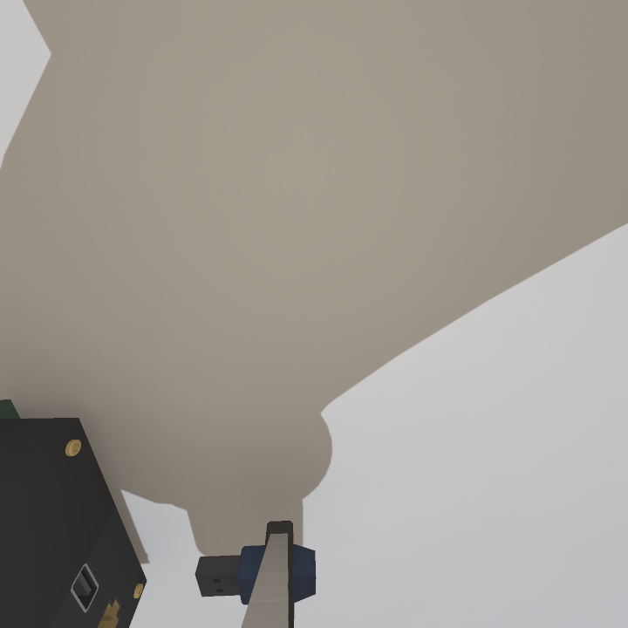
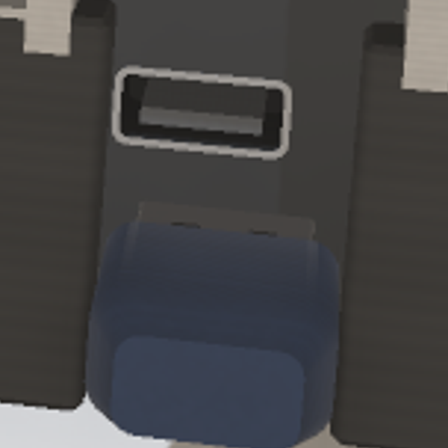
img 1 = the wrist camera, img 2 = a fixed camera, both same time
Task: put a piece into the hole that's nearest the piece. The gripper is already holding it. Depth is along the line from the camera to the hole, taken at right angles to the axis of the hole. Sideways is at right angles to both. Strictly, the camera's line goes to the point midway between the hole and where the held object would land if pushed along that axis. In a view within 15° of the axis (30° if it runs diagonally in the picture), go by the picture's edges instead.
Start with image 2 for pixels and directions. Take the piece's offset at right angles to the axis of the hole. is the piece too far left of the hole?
no

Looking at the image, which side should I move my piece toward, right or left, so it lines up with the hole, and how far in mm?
Left, 3.3 mm

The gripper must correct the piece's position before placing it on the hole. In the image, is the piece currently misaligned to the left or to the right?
To the right
